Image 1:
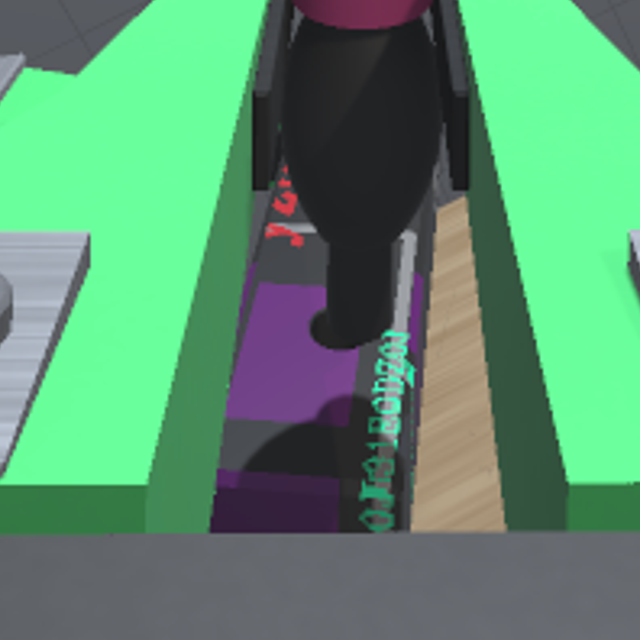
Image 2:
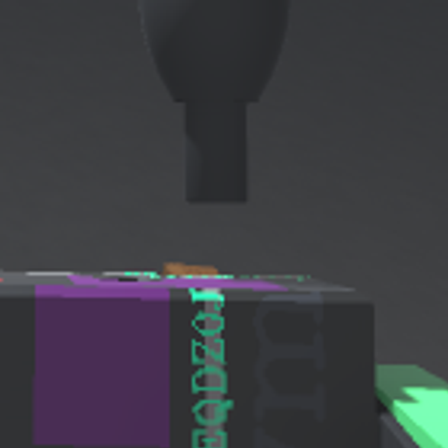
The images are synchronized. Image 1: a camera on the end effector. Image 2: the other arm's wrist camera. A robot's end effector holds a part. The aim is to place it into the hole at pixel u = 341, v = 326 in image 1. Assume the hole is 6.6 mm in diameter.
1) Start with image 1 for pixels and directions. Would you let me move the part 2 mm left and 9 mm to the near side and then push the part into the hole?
No. That move goes the wrong way. Move the part 2 mm left and 9 mm to the far side. Then slide it straight in.
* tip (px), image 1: [359, 321]
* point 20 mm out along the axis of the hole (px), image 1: [343, 145]
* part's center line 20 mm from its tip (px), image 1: [361, 126]
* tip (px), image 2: [216, 202]
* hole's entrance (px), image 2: [129, 278]
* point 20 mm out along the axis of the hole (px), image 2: [129, 74]
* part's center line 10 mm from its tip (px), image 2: [215, 103]
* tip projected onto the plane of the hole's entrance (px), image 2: [217, 278]
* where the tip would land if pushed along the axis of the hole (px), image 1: [358, 392]

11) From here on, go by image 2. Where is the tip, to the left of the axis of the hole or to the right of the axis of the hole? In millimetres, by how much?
9 mm right

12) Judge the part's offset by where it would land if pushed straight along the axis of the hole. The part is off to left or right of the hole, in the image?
Right
